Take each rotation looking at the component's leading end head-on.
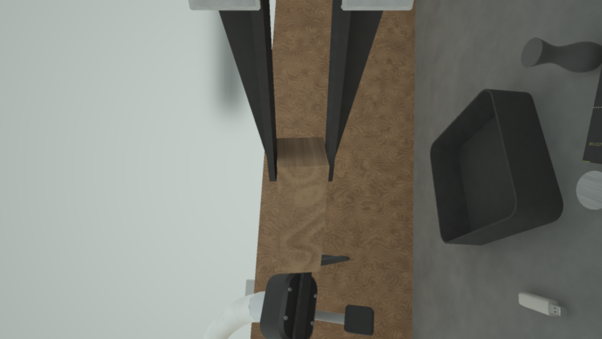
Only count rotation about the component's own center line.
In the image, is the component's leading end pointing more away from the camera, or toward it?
away
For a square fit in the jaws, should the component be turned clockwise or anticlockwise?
anticlockwise
